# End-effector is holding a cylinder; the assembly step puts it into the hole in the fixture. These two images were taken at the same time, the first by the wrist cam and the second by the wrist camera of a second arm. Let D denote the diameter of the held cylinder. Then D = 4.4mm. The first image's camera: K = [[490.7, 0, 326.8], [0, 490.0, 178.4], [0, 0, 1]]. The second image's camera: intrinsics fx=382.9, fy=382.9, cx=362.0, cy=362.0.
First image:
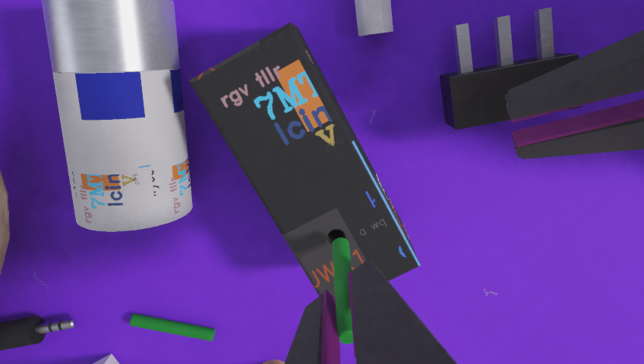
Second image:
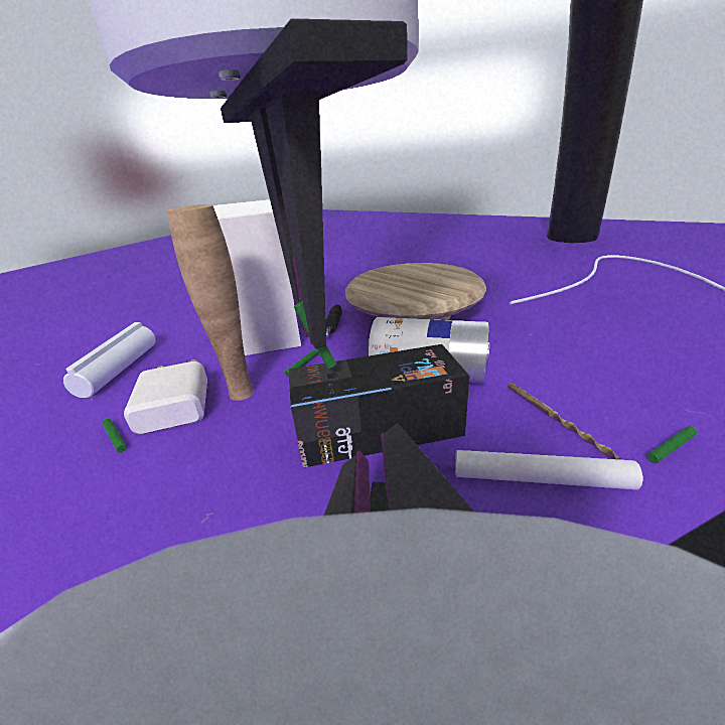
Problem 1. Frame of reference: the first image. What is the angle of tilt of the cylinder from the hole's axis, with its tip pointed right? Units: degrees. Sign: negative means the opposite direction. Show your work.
Tip at (340, 243)
20 mm back along its center line: (345, 303)
If it were straight, that would be at (342, 277)
The difference has a component of 1.2 px right
At about 4.45 px/mm, that's 1.2 / 4.45 = 0.3 mm
Its rear end leans asin(0.3 / 20) = 1° that way, so its tip points left
=> -1

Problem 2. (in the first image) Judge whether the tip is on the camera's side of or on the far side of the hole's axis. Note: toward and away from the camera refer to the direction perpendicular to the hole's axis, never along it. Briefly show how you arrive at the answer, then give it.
The first image: tip at (340, 243), hole at (336, 238)
The second image: tip at (332, 366), hole at (332, 375)
Let g be the gap along the axis, d the offset away from the first image's camera, and s the offset to the right in the first image
s ≈ 1.1 mm
In the first image it looks 1.3 mm out along the axis: 0.37 g + 0.93 d - 0.01 s = 1.3
In the second image it looks 3.7 mm out along the axis: 0.86 g + 0.19 d - 0.48 s = 3.7
Solving: g = 5.0 mm, d = -0.6 mm
=> Camera's side

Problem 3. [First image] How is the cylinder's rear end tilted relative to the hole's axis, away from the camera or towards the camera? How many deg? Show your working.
If it were straight, the cylinder would be seen about 23° from end-on
It's seen about 43° from end-on
Its rear end leans 43 - 23 = 20° away from the camera, so its tip points towards the camera
=> Away, 20°
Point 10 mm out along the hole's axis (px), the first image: (336, 253)
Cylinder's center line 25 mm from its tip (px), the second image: (303, 314)
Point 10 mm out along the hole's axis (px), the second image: (329, 354)
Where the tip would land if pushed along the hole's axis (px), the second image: (333, 376)
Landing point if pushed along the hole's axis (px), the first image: (340, 235)
